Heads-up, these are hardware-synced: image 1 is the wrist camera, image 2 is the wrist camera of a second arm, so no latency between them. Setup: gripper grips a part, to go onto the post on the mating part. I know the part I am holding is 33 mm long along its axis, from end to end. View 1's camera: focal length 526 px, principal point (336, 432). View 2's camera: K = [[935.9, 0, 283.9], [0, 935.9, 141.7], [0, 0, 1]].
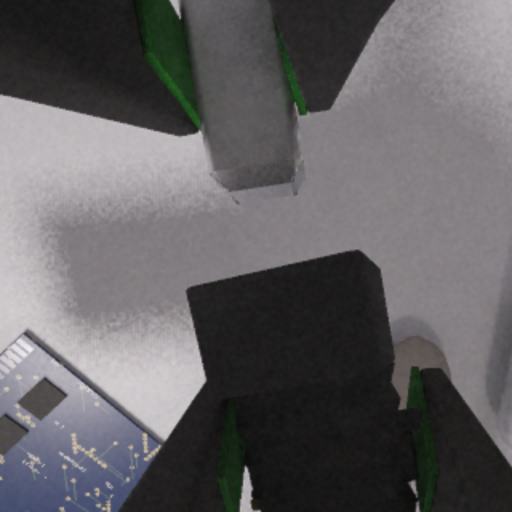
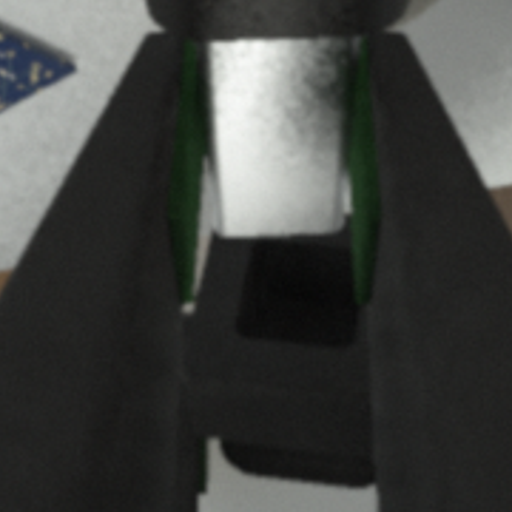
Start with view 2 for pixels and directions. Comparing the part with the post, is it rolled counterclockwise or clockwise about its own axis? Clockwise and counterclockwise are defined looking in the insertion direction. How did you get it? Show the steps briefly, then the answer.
Across its leading end, its midline runs from (198, 281) to (407, 302)
Matched to the post, that would run from (196, 298) to (406, 284)
So it's rolled about 11° counterclockwise
Final answer: counterclockwise
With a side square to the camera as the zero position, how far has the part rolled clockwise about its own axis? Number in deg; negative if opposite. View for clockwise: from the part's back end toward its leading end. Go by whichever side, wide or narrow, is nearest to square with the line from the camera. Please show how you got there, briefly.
Across its leading end, its midline runs from (198, 281) to (407, 302)
Square to the camera, that would run from (196, 296) to (406, 286)
So it's rolled about 10° counterclockwise
Final answer: -10
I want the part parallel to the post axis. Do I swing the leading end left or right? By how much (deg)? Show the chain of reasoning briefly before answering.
Leading end at (301, 291)
30 mm back along its center line: (307, 430)
If it were straight, that would be at (297, 417)
The difference has a component of 11.0 px right
At about 8.31 px/mm, that's 11.0 / 8.31 = 1.3 mm
Its back end leans asin(1.3 / 30) = 2° that way, so its leading end points left
Final answer: 2° right
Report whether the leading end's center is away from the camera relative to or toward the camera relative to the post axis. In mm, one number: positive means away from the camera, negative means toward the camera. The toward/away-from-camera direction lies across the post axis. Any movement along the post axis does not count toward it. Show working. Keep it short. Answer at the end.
View 2: leading end at (301, 291), post at (276, 194)
View 1: leading end at (292, 276), post at (263, 193)
Let g be the gap along the axis, d the offset away from view 2's camera, and s the offset to the right in view 2
s ≈ 2.4 mm
In view 2 it looks 9.3 mm out along the axis: 0.59 g - 0.81 d + 0.02 s = 9.3
In view 1 it looks 9.6 mm out along the axis: 0.98 g + 0.21 d - 0.03 s = 9.6
Solving: g = 10.7 mm, d = -3.7 mm
Final answer: -3.7
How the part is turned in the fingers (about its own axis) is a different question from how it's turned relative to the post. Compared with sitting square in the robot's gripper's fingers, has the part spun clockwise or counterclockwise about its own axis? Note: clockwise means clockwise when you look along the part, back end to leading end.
counterclockwise
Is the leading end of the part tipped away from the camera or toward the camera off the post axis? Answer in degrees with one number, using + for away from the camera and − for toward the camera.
3
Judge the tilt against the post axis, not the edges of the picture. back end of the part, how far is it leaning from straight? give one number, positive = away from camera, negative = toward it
-3°
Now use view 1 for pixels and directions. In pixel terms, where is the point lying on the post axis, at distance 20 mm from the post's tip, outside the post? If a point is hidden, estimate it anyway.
(289, 351)
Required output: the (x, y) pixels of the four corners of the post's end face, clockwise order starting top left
(224, 191), (293, 180), (297, 195), (236, 205)
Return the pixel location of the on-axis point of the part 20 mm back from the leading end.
(322, 433)
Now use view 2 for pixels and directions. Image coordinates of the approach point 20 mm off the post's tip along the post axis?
(276, 305)
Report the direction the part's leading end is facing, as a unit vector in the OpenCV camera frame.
[-0.04, -0.67, -0.74]
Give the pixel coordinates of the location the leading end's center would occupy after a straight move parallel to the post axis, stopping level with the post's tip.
(303, 229)
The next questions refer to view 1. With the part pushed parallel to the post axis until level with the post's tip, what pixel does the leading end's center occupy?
(277, 184)
